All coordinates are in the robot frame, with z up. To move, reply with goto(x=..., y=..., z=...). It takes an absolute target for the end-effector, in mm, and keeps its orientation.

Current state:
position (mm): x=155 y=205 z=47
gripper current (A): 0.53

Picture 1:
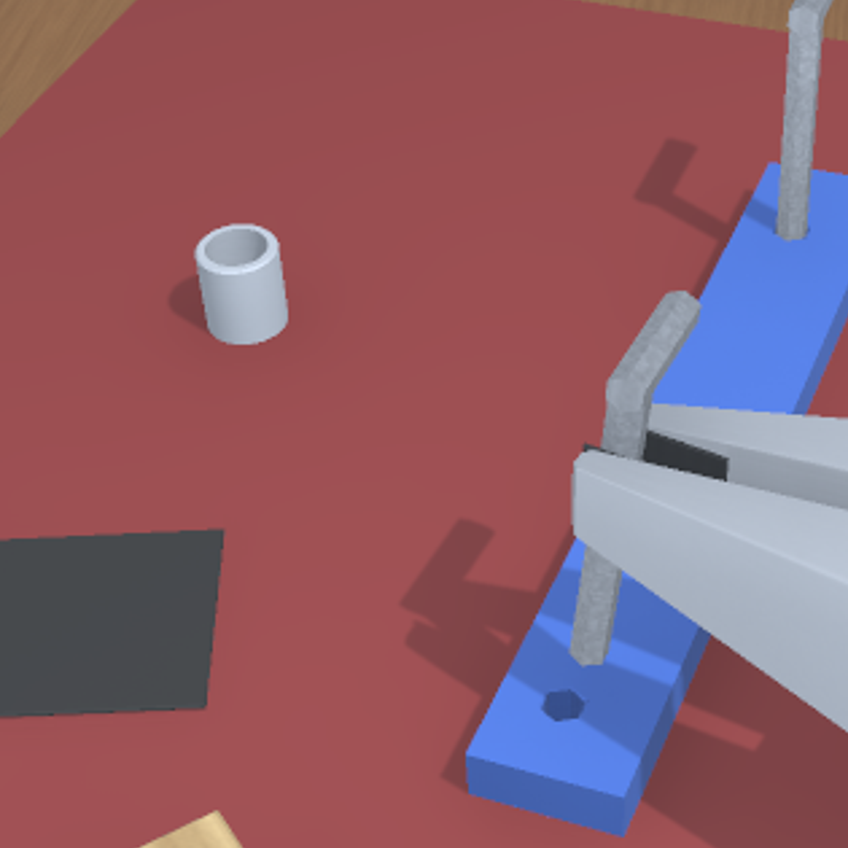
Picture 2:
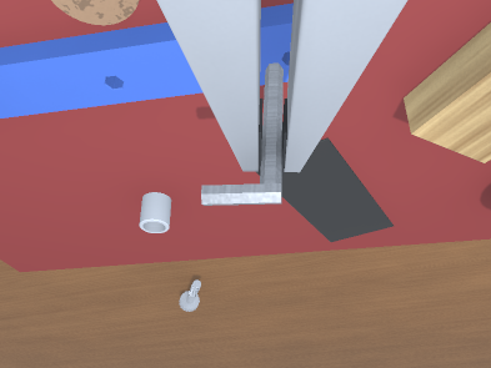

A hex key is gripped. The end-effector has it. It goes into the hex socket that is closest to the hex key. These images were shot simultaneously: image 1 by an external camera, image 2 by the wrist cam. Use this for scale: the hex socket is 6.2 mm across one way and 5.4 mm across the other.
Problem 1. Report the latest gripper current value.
0.53 A
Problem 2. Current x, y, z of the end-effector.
x=155 y=205 z=47
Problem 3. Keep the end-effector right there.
goto(x=155, y=205, z=47)
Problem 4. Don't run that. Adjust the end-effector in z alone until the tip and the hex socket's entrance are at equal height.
goto(x=155, y=205, z=42)
